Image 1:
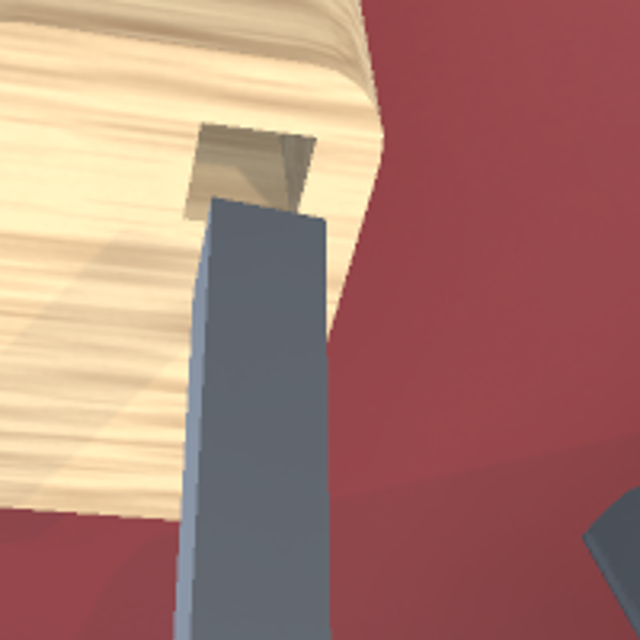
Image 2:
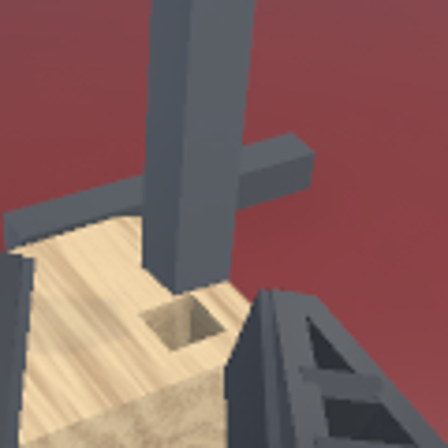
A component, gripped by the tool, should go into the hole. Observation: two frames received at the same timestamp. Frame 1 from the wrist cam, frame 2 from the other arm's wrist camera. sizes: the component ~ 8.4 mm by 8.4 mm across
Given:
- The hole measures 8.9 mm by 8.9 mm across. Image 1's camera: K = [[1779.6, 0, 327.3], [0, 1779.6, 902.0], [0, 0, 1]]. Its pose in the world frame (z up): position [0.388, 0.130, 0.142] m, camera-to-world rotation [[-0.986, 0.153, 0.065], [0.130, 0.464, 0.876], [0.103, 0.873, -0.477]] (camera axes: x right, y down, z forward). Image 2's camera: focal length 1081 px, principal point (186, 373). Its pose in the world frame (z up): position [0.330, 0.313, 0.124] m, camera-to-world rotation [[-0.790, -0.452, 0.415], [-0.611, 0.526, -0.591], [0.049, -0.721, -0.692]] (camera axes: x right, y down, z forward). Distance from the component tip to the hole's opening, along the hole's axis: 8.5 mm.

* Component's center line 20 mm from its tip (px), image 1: (253, 436)
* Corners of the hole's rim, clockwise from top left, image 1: (201, 122), (317, 137), (292, 232), (182, 219)
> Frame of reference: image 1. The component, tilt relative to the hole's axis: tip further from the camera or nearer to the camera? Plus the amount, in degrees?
6 deg further
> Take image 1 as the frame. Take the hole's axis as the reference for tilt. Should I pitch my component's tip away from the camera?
No.
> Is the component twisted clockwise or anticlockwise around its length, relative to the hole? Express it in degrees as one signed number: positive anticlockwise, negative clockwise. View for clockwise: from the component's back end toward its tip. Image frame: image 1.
0
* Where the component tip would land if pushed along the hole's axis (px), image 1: (248, 179)
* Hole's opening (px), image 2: (182, 322)
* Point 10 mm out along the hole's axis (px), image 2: (185, 264)
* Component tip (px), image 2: (184, 273)
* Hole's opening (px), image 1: (248, 179)
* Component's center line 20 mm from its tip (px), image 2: (194, 129)
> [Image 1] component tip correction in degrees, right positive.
-5
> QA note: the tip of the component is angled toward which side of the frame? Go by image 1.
Right
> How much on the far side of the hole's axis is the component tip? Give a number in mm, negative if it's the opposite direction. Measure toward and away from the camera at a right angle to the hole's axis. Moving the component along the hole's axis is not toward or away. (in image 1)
+0.1
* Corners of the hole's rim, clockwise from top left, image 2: (137, 313), (192, 293), (226, 330), (171, 352)
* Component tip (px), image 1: (258, 256)
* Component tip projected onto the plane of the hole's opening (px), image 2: (181, 322)
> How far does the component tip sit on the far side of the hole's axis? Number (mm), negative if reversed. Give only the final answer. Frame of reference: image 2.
-0.1
